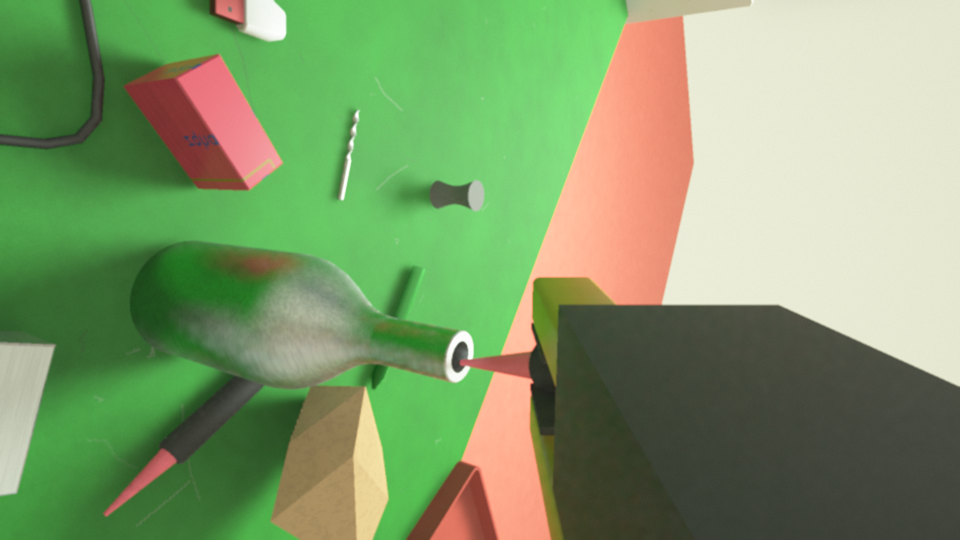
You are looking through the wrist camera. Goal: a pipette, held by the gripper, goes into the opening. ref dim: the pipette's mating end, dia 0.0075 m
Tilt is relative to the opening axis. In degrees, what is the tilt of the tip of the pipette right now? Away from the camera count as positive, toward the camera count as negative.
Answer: +12°
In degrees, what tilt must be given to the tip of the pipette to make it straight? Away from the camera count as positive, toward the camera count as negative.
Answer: -12°
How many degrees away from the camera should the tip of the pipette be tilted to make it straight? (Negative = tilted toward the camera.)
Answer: -12°
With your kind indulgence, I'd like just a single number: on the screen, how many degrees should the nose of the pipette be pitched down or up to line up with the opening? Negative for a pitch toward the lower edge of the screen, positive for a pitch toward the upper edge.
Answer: +8°
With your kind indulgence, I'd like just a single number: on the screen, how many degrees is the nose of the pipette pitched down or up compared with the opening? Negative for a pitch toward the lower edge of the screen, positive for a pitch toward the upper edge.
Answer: -8°
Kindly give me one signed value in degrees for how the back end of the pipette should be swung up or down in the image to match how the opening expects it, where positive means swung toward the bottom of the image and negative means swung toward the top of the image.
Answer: +8°
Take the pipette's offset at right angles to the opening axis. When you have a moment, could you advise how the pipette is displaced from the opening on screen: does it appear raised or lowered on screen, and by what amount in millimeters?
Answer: Lowered, 1.4 mm
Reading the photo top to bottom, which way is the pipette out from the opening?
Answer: Toward the bottom
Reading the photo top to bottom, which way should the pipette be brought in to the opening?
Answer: Toward the top
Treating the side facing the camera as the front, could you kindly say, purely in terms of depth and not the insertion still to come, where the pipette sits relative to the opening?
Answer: Behind it
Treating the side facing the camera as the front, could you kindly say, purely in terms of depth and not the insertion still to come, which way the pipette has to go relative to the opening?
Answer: Toward the front
